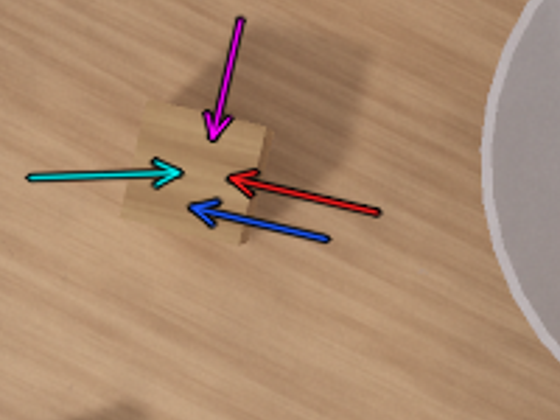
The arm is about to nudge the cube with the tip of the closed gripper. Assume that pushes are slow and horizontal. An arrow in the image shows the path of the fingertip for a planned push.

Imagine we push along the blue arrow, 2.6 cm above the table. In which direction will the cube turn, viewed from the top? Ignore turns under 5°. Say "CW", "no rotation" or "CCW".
CW
